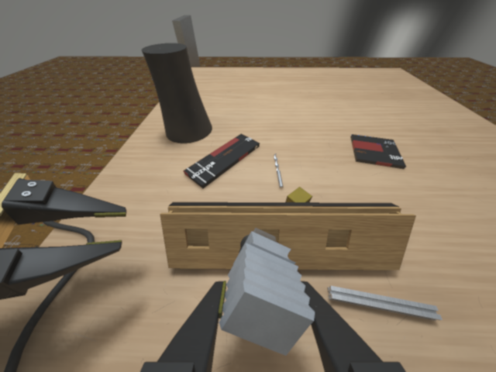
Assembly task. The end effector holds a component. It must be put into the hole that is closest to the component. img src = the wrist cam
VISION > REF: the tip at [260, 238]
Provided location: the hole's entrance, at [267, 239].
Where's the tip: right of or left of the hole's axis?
left
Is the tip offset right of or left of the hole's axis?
left
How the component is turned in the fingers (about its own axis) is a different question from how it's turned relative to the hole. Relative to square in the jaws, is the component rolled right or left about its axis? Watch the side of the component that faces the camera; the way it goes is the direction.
right
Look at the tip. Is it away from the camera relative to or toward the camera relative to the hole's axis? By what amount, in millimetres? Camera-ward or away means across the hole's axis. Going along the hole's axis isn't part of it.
7 mm toward
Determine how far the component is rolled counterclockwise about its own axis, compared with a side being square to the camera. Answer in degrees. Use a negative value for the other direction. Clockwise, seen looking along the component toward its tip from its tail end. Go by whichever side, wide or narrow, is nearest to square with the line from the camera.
-31
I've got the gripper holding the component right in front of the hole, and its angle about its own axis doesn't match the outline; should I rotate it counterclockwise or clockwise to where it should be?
Rotate it 26° counterclockwise.
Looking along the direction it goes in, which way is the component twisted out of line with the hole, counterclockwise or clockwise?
It's twisted 26° clockwise out of line.
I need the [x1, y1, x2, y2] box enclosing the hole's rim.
[255, 229, 279, 249]
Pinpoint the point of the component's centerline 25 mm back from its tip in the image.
[261, 257]
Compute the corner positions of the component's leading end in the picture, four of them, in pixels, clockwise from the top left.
[256, 228], [271, 235], [263, 248], [248, 241]
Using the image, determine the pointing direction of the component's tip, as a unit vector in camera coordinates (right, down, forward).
[0.03, -0.25, 0.97]
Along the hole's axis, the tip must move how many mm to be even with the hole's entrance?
8 mm
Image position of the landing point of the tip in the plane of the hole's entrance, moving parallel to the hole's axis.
[259, 233]
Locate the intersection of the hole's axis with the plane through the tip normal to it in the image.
[268, 244]
